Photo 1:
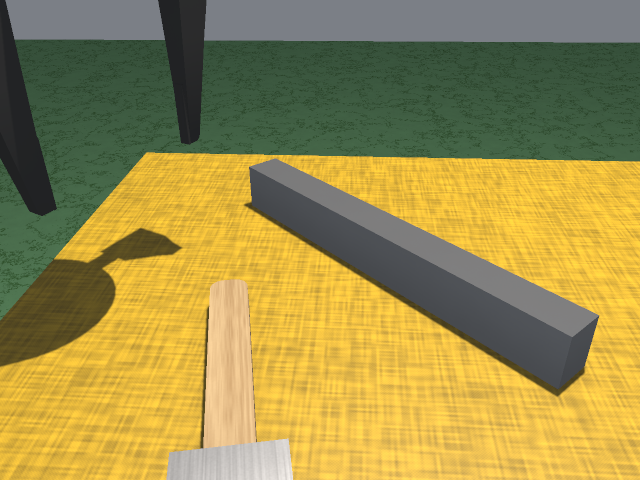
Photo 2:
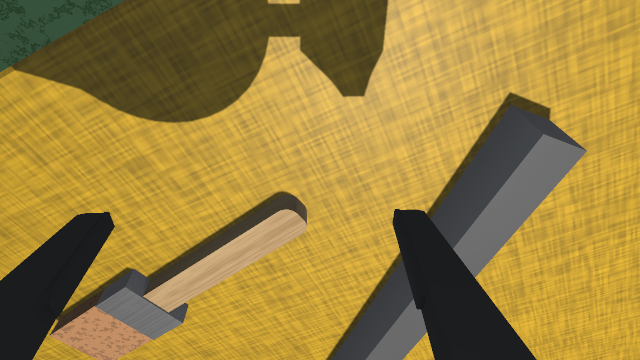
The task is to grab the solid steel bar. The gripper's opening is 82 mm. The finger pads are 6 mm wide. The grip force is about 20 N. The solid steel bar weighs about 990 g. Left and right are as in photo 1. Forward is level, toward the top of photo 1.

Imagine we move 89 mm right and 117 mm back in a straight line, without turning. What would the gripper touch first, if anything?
Nothing
